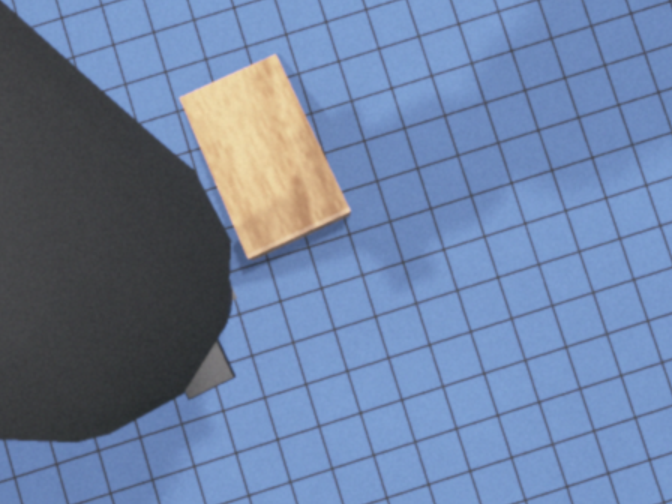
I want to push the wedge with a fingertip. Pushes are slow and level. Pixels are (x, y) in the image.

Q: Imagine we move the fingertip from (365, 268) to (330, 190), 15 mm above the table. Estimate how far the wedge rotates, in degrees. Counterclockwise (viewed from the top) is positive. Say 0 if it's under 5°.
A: 12
